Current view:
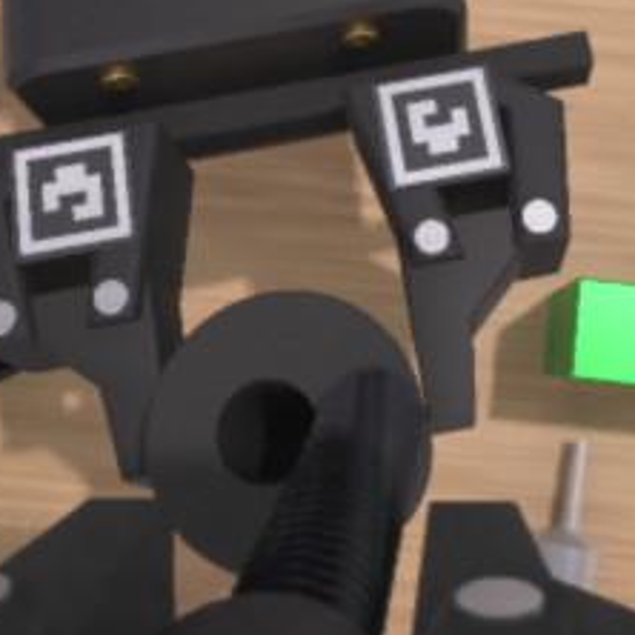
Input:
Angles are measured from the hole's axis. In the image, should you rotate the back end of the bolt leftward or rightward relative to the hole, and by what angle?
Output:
Rightward, 2°
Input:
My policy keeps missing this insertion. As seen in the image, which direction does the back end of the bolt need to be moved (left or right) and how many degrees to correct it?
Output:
Right, 2 degrees
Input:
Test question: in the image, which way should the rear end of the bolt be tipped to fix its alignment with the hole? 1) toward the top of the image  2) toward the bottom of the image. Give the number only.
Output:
1
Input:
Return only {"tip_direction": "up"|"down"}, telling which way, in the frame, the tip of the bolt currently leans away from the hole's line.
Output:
{"tip_direction": "up"}
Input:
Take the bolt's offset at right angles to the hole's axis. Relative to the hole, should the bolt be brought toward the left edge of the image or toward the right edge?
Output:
It should be brought toward the left edge.
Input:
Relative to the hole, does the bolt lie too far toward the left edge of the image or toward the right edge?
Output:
It lies too far toward the right edge.
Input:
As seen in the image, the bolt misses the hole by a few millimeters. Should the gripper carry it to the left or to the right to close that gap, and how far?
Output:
To the left, 13.1 mm
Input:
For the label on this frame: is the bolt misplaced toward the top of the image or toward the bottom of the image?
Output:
Top
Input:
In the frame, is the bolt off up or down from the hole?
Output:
up
